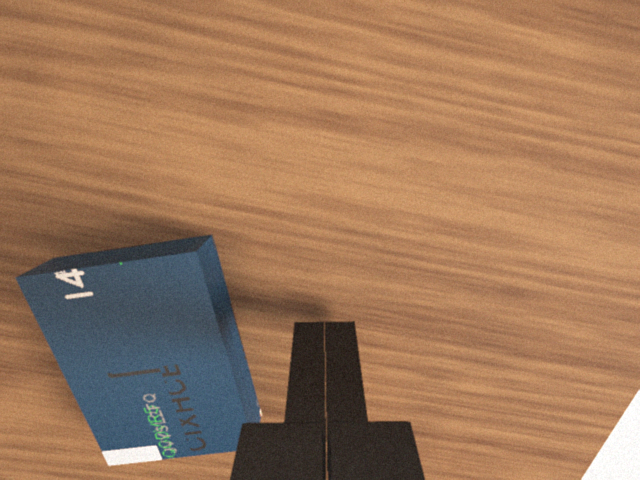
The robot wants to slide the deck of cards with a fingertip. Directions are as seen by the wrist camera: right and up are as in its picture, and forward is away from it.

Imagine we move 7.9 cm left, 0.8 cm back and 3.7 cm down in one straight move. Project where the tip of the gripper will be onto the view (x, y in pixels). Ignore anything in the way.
[125, 428]

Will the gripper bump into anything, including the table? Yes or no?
Yes
